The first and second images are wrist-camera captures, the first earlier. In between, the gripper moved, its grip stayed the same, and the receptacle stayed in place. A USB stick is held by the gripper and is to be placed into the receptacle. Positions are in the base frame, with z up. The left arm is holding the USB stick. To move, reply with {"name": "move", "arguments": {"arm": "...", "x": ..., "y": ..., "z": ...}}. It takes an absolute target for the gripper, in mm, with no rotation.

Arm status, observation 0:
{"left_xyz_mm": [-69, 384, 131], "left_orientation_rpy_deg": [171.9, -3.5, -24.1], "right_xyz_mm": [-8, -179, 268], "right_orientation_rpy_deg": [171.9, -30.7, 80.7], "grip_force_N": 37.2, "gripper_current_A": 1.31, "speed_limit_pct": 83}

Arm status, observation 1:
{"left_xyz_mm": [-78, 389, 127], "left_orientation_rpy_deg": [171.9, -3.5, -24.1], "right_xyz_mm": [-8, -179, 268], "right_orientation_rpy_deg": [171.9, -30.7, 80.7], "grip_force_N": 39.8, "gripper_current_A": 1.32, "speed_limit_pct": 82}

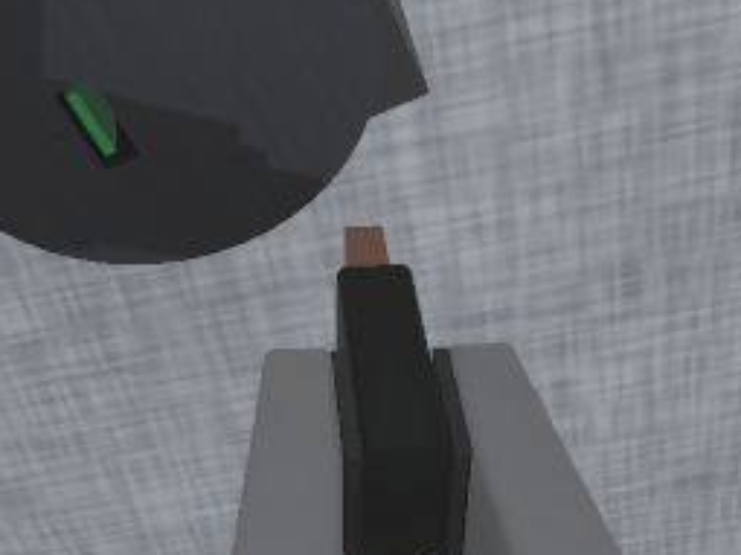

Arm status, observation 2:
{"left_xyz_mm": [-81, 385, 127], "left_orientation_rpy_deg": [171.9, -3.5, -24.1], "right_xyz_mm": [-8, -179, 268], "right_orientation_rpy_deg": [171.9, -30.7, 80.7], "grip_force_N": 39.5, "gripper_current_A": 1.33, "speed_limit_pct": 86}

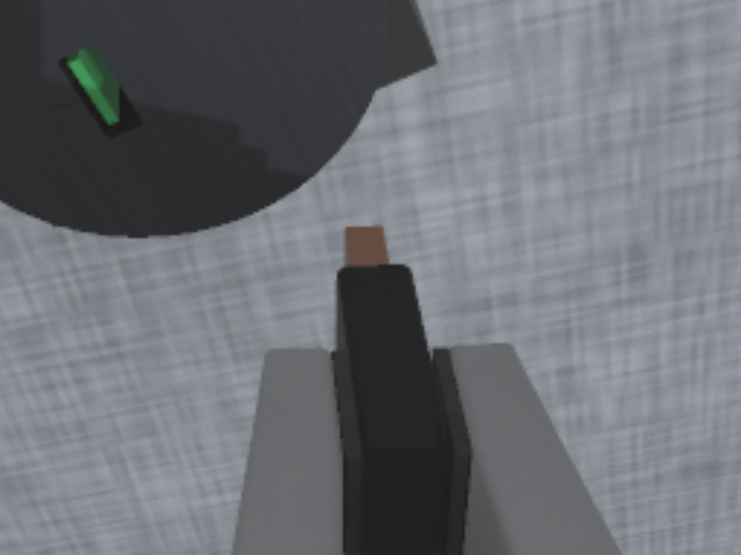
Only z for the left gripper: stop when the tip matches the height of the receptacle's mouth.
{"name": "move", "arguments": {"arm": "left", "x": -81, "y": 385, "z": 117}}
